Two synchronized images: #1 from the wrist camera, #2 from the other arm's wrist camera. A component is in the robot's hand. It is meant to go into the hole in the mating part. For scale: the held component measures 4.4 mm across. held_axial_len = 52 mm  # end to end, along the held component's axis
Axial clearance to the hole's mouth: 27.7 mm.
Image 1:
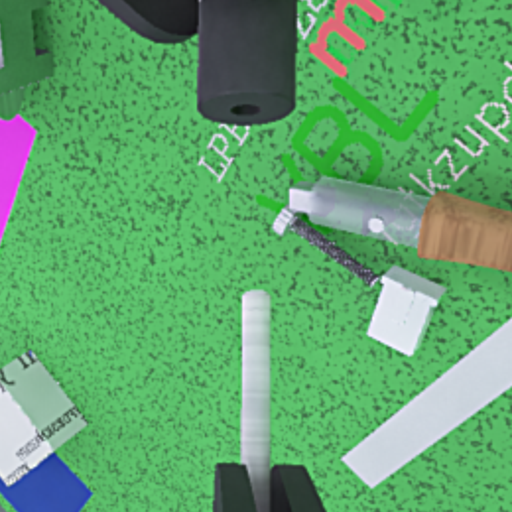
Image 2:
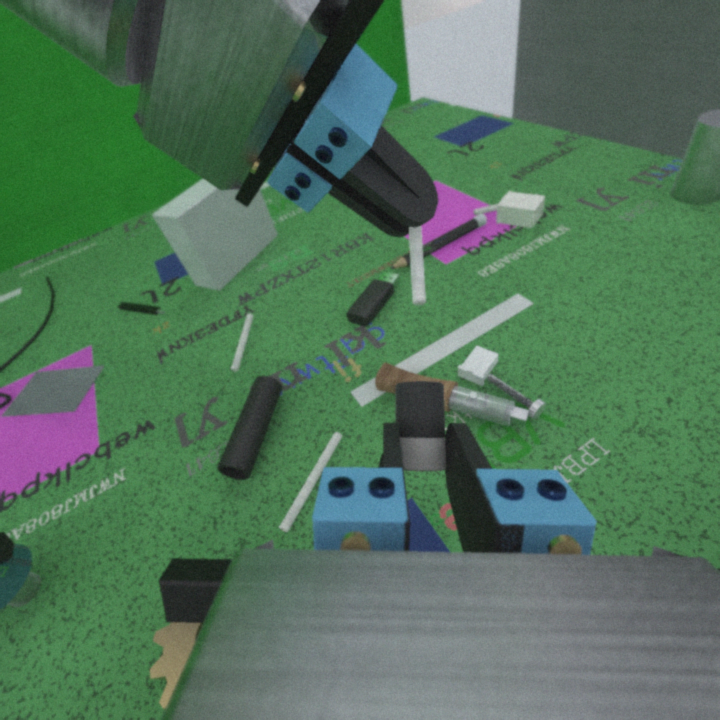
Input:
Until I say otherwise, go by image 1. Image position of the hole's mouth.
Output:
(245, 110)
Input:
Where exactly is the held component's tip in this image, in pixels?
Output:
(256, 292)
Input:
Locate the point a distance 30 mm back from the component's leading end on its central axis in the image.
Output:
(256, 488)
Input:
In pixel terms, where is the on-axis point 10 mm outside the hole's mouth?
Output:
(244, 174)
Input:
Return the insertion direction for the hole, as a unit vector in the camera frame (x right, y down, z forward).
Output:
[0.03, -1.00, 0.06]
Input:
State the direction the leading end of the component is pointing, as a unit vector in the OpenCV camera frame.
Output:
[0.02, -1.00, 0.10]
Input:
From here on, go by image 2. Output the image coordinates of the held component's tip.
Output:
(419, 303)
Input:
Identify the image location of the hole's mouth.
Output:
(419, 384)
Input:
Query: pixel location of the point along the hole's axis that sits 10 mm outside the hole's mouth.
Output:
(418, 353)
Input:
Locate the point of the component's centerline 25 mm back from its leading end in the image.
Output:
(415, 235)
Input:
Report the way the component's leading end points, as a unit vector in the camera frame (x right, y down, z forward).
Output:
[0.03, 0.98, -0.19]
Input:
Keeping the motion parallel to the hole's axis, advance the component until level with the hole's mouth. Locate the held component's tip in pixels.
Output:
(421, 385)
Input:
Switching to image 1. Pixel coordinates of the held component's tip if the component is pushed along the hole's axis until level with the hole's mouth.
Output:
(259, 116)
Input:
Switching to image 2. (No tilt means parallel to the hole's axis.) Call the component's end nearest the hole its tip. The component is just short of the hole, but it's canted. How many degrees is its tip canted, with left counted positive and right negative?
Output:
-2°
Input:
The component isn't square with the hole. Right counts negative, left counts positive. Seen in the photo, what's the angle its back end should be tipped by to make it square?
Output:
-2°
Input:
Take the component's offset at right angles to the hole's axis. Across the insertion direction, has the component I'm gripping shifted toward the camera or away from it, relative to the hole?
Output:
It has shifted away from the camera.
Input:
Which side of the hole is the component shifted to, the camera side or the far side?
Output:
The far side, 4 mm.
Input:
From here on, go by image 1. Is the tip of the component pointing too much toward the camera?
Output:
No
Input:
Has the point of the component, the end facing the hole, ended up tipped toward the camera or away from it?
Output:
Away from it
